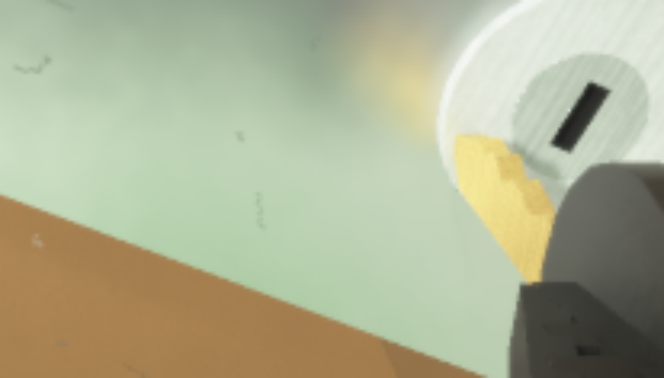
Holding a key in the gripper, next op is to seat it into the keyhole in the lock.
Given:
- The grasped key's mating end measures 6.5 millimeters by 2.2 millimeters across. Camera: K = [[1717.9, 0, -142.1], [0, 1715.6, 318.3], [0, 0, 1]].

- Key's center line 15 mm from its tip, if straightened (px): x=519, y=211
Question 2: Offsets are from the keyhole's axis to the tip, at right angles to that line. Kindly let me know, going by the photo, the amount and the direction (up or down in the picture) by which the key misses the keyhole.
Down, 3 mm
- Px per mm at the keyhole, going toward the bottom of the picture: 10.4
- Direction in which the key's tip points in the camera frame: [0.01, -0.48, 0.88]
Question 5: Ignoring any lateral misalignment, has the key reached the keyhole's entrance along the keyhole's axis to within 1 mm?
Yes
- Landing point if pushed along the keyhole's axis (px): x=466, y=143
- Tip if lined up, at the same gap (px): x=580, y=118
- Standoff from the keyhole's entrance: 0 mm
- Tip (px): x=466, y=143
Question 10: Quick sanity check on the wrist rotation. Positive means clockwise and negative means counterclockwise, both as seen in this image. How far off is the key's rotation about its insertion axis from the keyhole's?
-23.2°
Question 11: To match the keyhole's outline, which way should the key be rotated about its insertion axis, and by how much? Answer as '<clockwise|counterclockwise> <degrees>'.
clockwise 23.2
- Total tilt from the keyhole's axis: 0.0°
